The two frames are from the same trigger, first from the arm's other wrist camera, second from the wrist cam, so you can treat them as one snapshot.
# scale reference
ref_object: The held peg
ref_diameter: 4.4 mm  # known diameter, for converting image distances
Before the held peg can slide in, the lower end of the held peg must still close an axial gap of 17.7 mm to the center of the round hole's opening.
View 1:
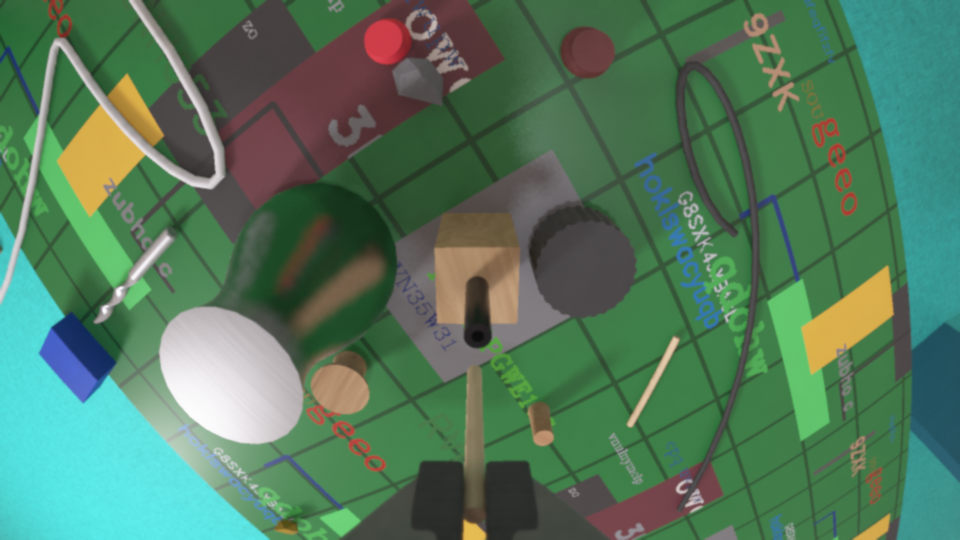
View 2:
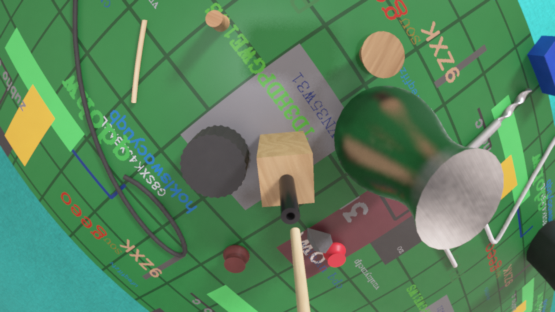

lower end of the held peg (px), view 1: (474, 371)
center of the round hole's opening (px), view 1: (477, 336)
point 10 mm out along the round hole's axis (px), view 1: (477, 351)
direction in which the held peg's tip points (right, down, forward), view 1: [0.00, -0.21, 0.98]
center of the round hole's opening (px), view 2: (290, 216)
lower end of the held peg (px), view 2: (294, 231)
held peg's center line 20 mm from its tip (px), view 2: (298, 265)
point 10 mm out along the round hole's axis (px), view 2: (291, 227)
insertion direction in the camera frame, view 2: [-0.01, -0.33, 0.94]
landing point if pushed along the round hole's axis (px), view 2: (292, 211)
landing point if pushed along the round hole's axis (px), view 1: (474, 343)
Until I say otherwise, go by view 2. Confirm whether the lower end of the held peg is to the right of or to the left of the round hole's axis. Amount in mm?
right, 1 mm
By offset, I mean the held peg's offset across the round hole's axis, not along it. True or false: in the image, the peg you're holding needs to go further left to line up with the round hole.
True
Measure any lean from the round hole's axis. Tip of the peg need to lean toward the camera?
No
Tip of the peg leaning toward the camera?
Yes
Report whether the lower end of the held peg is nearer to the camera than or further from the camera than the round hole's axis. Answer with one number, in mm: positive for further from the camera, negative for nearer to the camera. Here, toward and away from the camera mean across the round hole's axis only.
-3
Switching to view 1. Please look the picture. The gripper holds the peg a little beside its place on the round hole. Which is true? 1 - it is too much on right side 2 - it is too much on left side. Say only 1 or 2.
2
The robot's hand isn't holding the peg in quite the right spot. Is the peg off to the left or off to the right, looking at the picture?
It's off to the left.
